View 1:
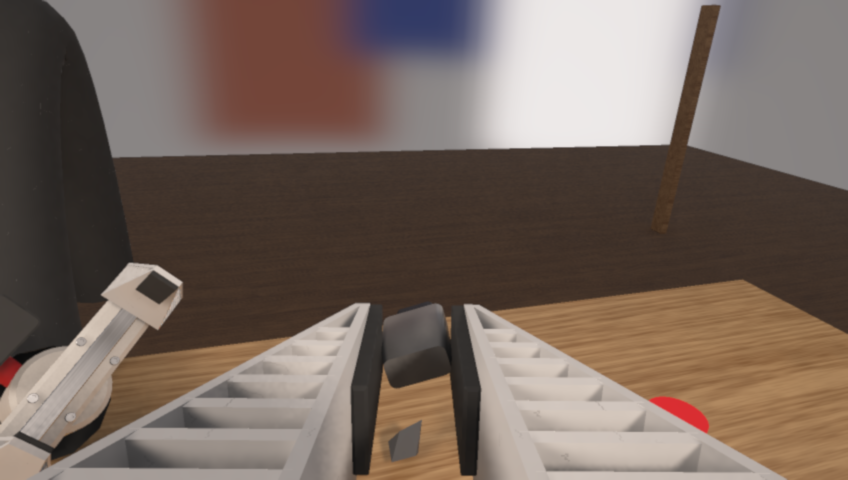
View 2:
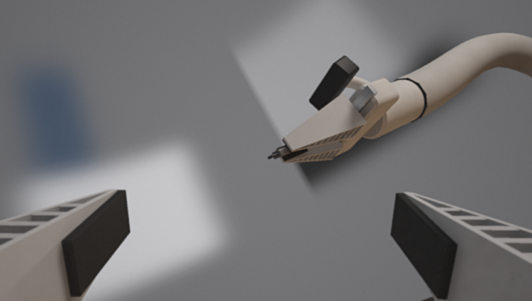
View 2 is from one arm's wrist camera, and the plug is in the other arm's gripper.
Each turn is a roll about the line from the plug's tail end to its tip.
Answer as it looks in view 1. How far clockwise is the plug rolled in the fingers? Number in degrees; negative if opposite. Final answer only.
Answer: -17
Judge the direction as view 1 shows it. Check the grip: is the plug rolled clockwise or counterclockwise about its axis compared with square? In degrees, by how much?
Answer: Counterclockwise, 17°
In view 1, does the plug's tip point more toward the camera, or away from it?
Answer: Away
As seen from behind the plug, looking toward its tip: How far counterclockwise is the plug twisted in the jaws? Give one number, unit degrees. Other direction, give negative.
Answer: 17
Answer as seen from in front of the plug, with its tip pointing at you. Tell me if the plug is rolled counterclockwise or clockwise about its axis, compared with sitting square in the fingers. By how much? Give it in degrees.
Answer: Clockwise, 17°
